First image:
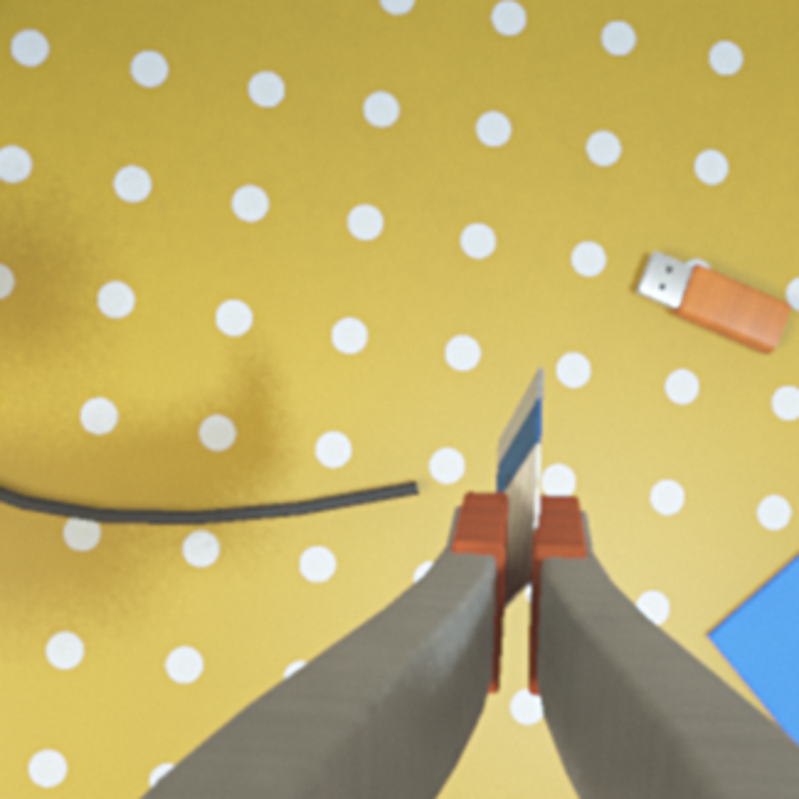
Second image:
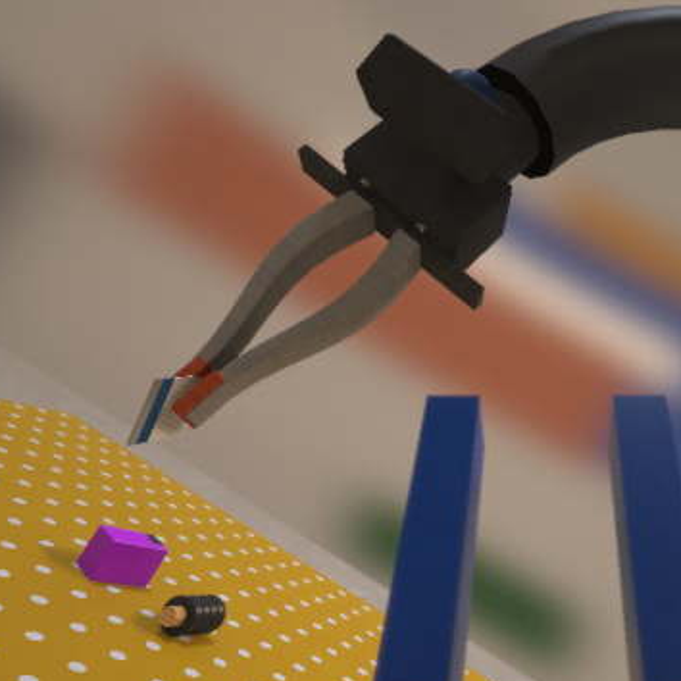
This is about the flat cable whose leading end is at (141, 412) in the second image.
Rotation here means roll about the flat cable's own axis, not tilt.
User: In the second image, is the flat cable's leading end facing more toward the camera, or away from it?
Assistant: Toward
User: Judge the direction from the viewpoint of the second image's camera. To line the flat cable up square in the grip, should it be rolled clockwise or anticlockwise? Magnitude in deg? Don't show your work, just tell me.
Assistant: 11 degrees clockwise
